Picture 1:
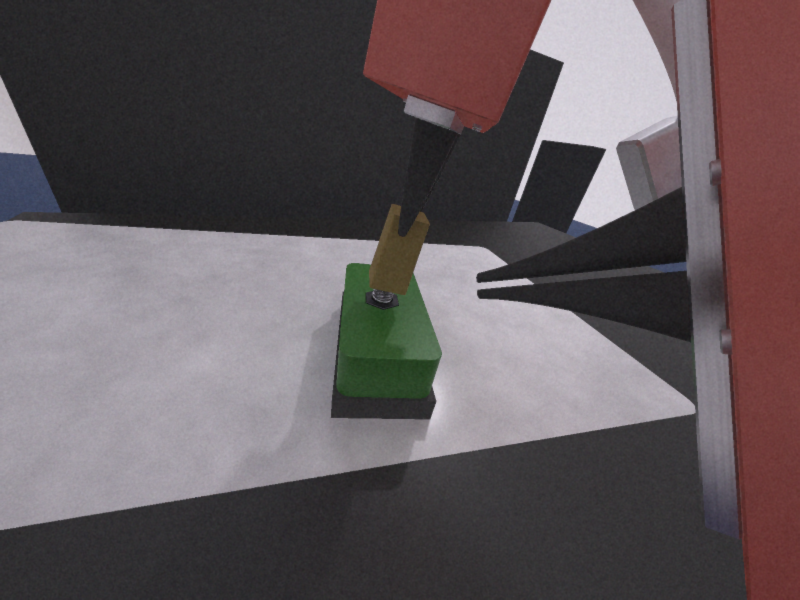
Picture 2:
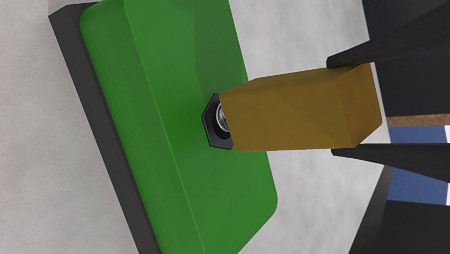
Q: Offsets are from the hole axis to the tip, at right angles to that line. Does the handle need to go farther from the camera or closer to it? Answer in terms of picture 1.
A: Farther from the camera, by 2.8 mm.

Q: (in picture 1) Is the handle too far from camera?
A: No

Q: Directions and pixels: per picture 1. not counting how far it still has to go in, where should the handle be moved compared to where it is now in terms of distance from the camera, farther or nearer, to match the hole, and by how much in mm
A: farther, 2.8 mm

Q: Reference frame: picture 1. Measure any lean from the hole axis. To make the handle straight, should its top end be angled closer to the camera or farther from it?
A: It should be angled farther from the camera.

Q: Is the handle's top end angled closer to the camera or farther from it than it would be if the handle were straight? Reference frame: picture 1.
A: It's angled closer to the camera.

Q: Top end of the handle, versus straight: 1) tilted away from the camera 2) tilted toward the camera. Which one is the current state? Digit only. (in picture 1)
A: 2

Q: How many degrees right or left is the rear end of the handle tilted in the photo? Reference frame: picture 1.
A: 9° right.

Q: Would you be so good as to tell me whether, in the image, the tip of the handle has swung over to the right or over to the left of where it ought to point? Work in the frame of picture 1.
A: It has swung 9° over to the left.
